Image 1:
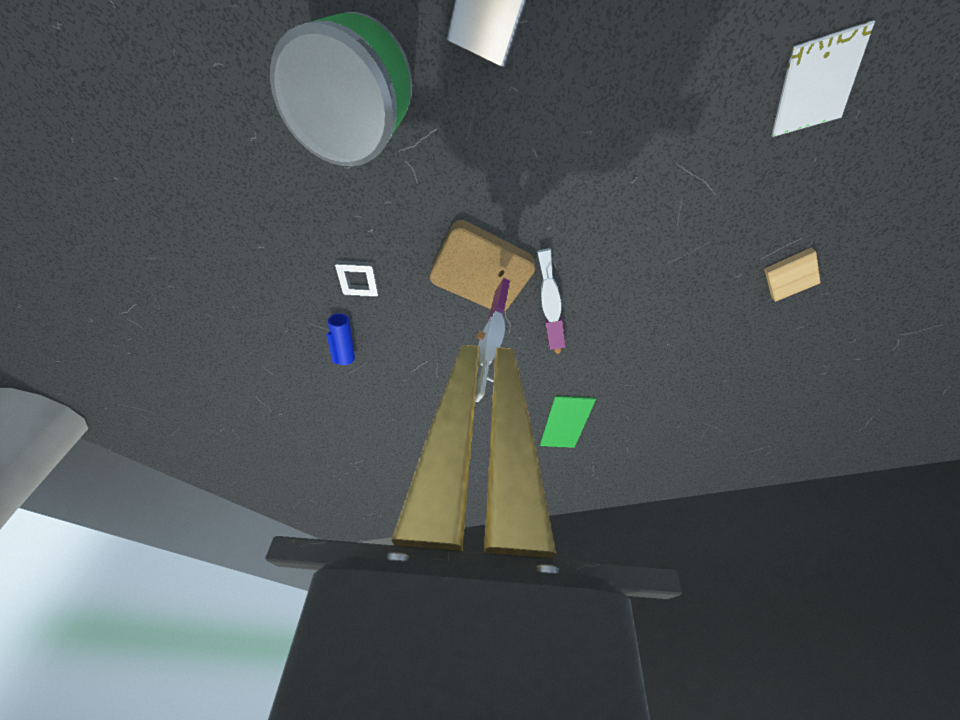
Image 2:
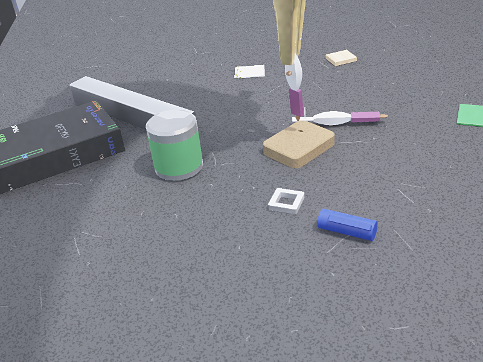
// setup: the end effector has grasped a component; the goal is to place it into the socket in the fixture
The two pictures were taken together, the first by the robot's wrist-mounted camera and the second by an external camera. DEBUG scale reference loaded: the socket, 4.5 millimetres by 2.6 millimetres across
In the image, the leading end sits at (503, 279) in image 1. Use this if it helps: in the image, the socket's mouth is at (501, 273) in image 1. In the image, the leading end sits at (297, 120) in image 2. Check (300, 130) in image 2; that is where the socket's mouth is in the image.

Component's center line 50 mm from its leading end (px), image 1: (489, 348)
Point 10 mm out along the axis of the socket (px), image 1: (501, 285)
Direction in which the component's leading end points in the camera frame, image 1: [0.16, -0.71, 0.68]
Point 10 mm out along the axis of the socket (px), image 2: (300, 119)
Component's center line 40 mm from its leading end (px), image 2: (293, 75)
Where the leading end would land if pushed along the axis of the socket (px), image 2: (298, 129)
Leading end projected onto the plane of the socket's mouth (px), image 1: (503, 269)

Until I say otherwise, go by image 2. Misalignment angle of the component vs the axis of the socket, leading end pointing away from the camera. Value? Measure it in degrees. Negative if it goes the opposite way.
+7

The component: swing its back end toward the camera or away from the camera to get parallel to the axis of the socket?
Away

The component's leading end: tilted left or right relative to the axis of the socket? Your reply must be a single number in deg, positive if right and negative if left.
+2

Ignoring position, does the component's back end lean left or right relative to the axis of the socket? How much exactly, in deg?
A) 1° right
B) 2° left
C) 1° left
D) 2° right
B

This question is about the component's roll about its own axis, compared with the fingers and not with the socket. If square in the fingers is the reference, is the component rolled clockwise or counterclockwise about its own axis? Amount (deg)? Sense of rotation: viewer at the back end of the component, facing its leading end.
Can't tell exactly from this view: probably between 29° clockwise and 5° counterclockwise. I'd look again from closer, or from another side.

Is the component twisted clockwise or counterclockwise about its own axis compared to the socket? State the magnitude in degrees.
Can't tell exactly from this view: probably between 12° clockwise and 22° counterclockwise. I'd look again from closer, or from another side.

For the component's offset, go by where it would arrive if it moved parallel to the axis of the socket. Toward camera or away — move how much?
1.7 mm toward the camera.

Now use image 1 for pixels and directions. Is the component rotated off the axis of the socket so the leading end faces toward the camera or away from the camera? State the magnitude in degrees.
Away, 1°

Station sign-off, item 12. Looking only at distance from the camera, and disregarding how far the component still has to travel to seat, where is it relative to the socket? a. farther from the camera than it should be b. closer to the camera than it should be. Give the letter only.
b

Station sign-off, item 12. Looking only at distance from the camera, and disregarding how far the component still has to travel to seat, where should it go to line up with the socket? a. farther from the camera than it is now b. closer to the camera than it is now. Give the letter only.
a
